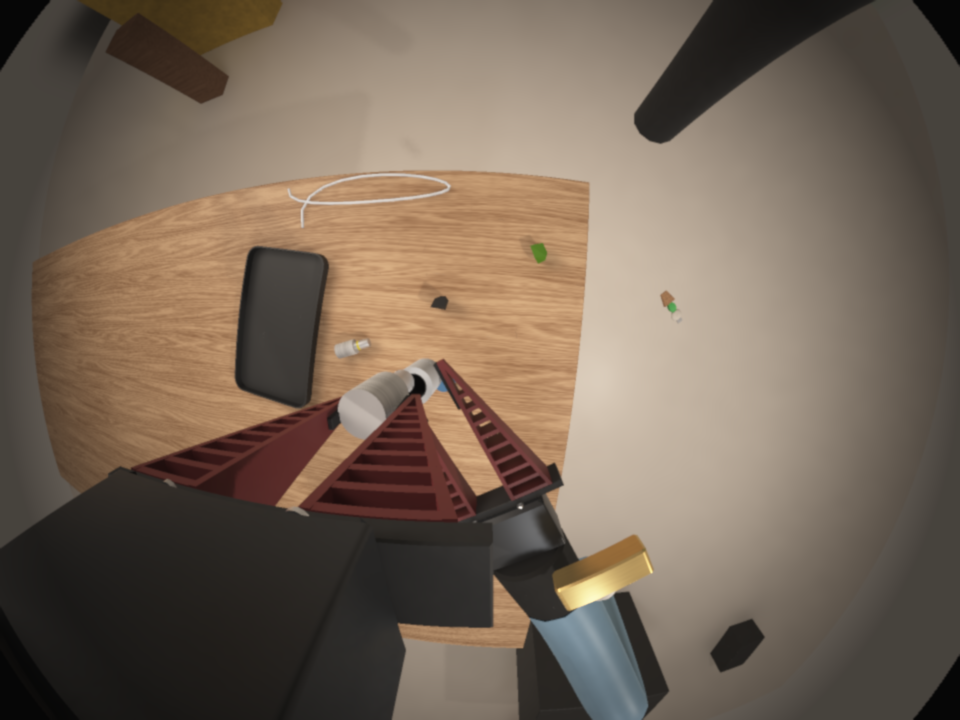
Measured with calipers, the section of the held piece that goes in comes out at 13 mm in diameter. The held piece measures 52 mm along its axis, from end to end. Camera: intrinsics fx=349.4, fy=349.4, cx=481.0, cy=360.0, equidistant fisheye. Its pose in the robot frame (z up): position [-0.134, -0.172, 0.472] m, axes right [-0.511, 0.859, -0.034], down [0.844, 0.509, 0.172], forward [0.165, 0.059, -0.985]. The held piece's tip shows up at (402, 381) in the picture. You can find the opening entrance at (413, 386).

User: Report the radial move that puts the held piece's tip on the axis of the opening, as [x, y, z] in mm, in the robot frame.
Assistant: [1.4, 5.6, 0.2]

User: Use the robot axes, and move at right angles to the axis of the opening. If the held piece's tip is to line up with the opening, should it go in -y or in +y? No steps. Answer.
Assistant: +y

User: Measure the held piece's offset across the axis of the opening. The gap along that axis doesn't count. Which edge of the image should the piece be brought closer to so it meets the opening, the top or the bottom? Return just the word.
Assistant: bottom

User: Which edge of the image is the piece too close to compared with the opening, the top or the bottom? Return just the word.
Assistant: top

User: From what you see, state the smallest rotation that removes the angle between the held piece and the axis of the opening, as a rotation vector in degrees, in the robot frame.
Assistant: [-1, -5, 0]

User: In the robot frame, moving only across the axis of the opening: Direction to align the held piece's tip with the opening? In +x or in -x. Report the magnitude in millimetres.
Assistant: +x, 1 mm

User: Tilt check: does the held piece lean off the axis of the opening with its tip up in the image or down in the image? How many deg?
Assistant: Up, 3°

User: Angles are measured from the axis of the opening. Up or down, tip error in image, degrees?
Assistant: Up 3°

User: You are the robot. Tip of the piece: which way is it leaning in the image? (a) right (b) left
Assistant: a

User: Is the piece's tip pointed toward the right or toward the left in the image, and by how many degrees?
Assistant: Toward the right, 4°

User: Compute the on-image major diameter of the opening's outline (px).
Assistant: 25 px

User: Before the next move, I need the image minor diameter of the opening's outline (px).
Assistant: 24 px

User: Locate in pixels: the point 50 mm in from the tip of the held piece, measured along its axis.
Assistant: (362, 413)

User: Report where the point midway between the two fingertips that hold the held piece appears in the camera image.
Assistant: (382, 399)

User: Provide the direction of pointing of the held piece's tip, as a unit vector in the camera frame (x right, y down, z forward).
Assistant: [0.11, -0.20, 0.97]

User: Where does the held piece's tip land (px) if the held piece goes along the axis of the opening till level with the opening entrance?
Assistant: (405, 379)

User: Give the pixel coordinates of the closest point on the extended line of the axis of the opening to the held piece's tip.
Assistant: (410, 389)

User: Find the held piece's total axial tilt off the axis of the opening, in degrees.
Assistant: 5°
